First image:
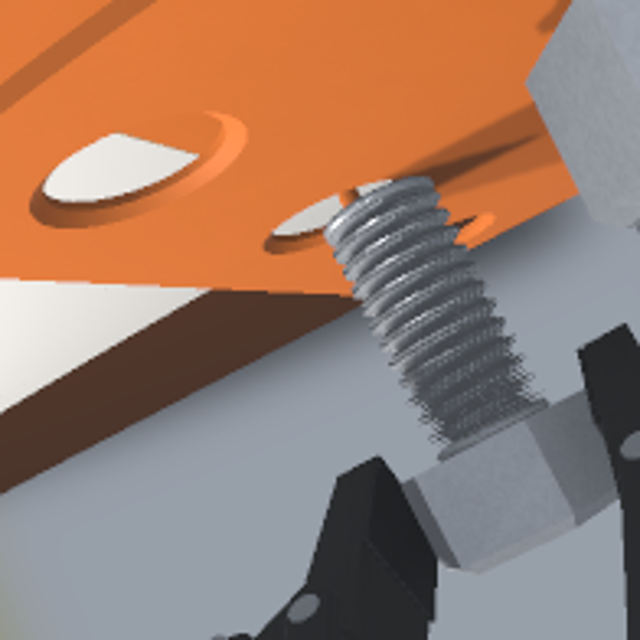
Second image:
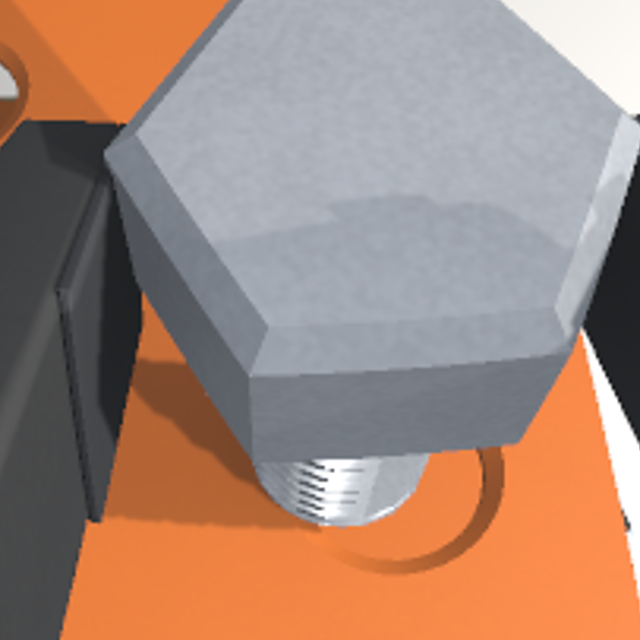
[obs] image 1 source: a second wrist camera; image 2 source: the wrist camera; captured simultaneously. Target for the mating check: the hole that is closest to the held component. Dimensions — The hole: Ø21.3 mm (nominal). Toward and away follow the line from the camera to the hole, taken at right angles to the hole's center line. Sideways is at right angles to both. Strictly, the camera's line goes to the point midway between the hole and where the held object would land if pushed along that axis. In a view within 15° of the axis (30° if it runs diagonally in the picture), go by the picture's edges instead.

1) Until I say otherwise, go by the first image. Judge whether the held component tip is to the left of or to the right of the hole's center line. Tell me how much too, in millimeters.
6.5 mm right
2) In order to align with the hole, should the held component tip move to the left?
Yes
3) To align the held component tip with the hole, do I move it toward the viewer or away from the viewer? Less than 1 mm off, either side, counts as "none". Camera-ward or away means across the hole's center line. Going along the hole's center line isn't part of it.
none
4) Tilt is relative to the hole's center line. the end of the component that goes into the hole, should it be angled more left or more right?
right
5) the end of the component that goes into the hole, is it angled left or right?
left
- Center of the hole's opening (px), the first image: (337, 218)
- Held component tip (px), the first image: (377, 206)
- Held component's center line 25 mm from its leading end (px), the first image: (449, 345)
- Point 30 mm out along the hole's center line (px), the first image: (414, 392)
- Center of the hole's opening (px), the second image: (393, 467)
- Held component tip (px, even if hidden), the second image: (338, 447)
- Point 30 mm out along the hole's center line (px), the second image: (449, 353)
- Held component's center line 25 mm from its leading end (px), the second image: (354, 352)
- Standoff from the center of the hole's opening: 0.6 mm
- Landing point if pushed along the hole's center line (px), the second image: (337, 449)
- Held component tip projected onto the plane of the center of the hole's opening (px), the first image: (375, 202)
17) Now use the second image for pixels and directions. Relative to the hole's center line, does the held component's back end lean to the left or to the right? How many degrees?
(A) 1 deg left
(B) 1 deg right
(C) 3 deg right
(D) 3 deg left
D
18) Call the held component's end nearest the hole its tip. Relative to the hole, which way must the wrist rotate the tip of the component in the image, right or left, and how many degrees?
Left, 3 degrees
